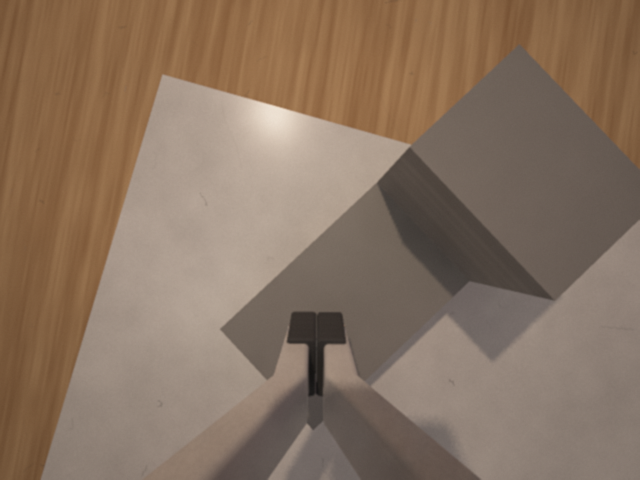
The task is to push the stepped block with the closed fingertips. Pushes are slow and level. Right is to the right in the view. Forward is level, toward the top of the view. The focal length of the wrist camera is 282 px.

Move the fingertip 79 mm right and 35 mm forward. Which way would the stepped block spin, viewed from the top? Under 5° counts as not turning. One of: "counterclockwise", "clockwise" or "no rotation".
counterclockwise

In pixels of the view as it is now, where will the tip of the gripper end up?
[545, 234]

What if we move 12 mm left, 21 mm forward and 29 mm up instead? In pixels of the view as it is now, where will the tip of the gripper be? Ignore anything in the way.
[267, 288]

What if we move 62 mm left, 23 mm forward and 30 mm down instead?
[179, 265]

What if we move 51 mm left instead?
[165, 338]
